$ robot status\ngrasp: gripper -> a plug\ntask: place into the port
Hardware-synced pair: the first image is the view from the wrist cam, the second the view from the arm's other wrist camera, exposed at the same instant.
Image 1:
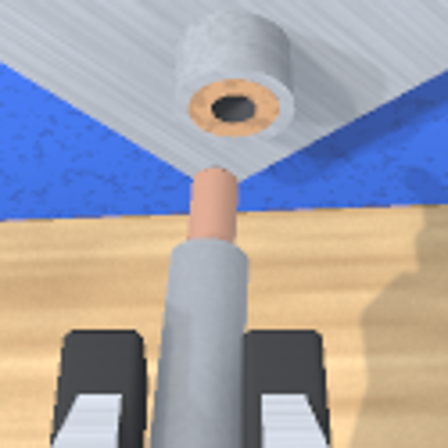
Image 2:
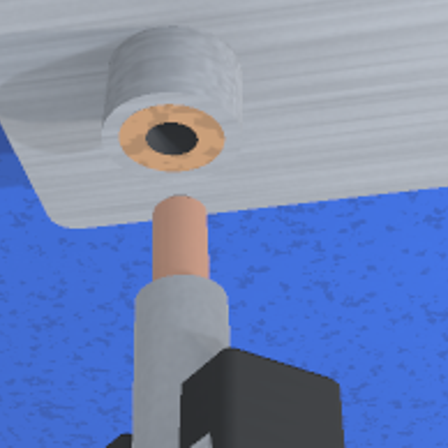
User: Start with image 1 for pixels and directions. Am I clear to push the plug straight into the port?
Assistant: Not yet. Swing the plug's rear end 4° right, pivoting on its leading end. Move the plug 2 mm right. Then guide it straight in.
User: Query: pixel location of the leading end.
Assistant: [216, 176]
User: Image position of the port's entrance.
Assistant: [233, 108]
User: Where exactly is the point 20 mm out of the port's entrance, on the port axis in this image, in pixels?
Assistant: [236, 252]
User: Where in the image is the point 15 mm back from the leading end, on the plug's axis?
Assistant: [207, 294]
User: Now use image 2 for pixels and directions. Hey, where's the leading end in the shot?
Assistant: [179, 206]
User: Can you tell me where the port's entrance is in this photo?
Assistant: [171, 138]
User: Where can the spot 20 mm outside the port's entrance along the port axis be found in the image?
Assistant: [162, 304]
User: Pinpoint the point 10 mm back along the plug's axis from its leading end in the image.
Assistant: [181, 293]
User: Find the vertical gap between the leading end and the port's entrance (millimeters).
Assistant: 10
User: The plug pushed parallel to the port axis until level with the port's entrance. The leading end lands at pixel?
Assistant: [183, 128]
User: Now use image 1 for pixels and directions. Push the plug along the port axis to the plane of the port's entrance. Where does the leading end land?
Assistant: [216, 108]
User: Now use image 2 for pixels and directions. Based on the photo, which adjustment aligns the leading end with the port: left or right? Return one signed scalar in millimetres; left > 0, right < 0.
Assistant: 1
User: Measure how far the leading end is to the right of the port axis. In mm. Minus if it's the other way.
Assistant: 1
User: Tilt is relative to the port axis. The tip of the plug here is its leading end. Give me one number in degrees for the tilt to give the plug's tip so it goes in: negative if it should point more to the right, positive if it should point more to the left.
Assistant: -3°
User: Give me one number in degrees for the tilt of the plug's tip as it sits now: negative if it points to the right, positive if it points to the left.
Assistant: +3°
